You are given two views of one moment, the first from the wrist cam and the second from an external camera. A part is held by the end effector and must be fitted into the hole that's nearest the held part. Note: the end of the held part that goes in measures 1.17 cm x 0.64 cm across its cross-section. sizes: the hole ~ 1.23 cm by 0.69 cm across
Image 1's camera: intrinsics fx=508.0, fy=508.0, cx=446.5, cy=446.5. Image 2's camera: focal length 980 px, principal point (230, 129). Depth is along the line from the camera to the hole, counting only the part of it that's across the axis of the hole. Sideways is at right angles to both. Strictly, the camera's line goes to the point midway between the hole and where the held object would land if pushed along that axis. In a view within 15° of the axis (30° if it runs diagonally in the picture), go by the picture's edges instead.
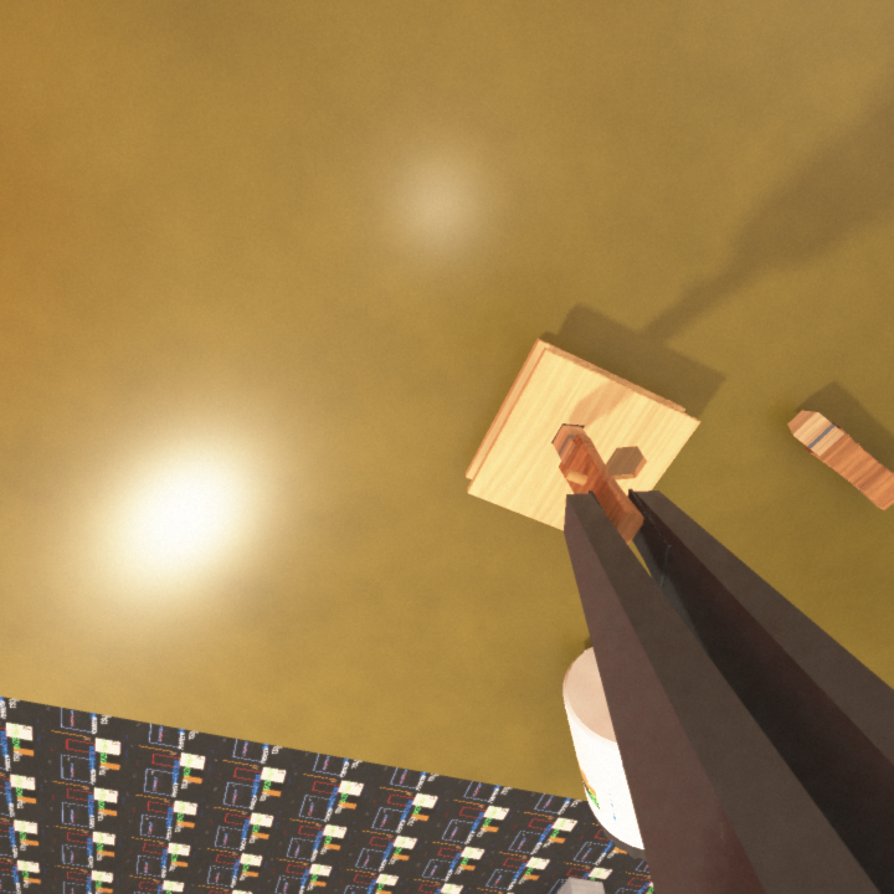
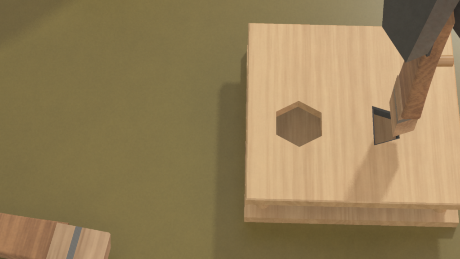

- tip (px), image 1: (565, 437)
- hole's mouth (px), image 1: (566, 437)
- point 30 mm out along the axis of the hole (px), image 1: (587, 476)
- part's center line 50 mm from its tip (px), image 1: (609, 514)
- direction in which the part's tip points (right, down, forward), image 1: [-0.02, -0.43, 0.90]
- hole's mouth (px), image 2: (385, 125)
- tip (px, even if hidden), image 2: (401, 120)
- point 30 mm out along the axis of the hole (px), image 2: (402, 73)
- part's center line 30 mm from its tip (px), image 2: (419, 66)
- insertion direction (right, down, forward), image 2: [-0.01, 0.47, 0.88]
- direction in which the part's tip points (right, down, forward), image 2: [0.00, 0.47, 0.88]
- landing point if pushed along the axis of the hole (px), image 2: (397, 131)
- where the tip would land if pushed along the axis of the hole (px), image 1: (560, 429)

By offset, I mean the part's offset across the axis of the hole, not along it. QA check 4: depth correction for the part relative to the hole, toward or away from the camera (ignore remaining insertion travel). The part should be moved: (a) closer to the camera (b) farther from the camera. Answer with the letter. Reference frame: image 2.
b

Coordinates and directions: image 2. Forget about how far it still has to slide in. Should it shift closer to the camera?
No

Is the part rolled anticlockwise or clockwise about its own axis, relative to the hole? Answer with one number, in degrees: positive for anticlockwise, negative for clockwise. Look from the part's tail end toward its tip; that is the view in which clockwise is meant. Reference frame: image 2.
+2

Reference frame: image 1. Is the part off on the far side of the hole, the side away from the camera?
No

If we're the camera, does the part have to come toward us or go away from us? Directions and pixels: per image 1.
away from us

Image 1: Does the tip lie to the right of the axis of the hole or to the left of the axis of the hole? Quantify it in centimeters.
left, 0.03 cm
